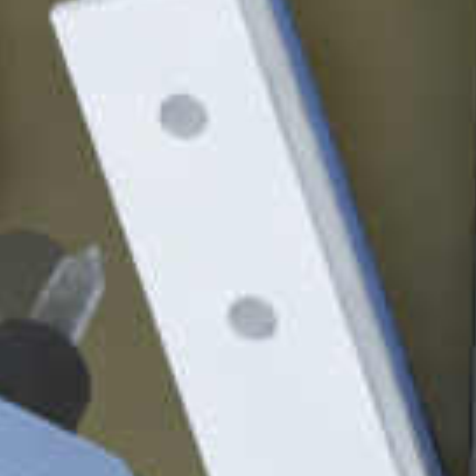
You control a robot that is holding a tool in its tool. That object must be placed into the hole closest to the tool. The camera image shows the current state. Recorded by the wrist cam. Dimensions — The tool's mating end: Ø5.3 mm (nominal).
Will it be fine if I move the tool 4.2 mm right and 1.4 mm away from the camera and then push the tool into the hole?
Yes. It's already straight, so go ahead.

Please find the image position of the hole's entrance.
(183, 116)

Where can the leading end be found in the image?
(93, 249)

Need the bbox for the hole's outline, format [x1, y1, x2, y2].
[158, 93, 208, 139]

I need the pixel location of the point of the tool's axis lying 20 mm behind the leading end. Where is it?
(54, 326)

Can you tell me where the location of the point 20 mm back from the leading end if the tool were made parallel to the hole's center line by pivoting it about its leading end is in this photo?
(61, 327)
